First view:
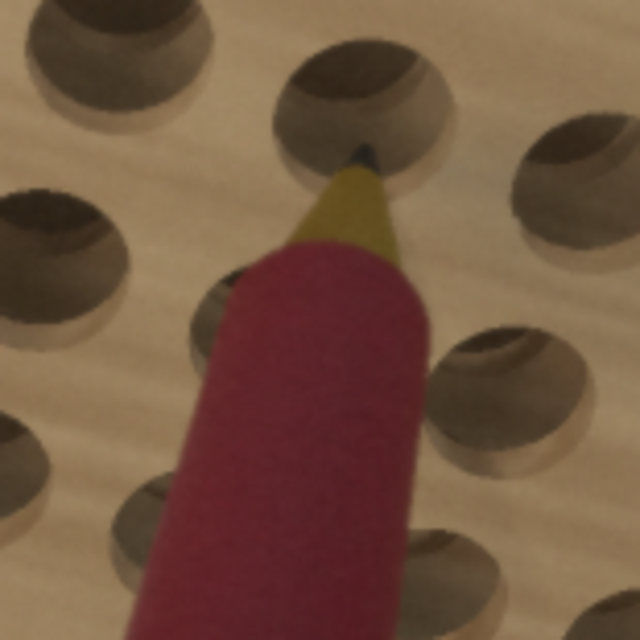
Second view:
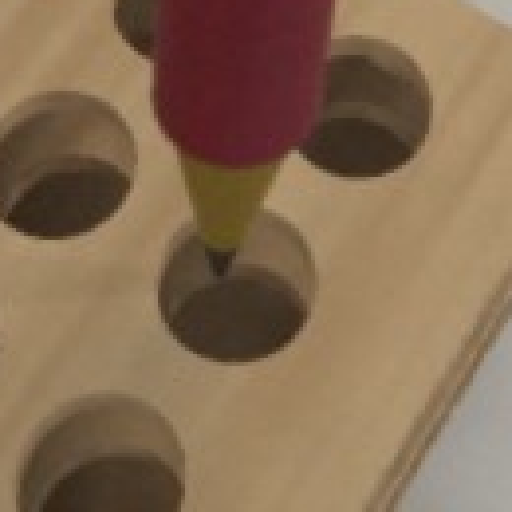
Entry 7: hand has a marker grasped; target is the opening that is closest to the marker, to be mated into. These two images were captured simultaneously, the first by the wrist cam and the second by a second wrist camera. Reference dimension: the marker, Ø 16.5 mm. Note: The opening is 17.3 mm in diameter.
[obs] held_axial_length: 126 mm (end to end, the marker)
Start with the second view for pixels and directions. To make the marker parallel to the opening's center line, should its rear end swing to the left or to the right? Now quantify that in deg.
4° left
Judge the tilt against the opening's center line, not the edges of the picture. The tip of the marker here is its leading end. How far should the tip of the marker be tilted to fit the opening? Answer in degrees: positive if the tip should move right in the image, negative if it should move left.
+4°
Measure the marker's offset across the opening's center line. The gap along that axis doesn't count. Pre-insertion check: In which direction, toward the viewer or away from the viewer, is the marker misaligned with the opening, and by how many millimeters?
Away from the viewer, 1 mm
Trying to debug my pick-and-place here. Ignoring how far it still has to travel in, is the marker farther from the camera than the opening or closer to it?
Farther
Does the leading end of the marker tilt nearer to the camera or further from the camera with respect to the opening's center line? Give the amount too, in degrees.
10° nearer
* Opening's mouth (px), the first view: (365, 123)
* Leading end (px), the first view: (366, 151)
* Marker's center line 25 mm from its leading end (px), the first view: (337, 284)
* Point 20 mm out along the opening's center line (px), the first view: (386, 227)
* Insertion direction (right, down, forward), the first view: [-0.07, -0.28, 0.96]
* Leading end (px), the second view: (219, 270)
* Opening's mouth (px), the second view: (236, 282)
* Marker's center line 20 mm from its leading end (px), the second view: (229, 167)
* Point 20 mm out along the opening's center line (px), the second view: (235, 212)
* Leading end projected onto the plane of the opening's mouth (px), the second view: (219, 277)
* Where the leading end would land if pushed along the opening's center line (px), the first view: (364, 142)
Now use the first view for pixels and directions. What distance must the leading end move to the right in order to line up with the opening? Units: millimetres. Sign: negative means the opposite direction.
0
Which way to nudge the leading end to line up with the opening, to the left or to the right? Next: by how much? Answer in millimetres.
0 mm
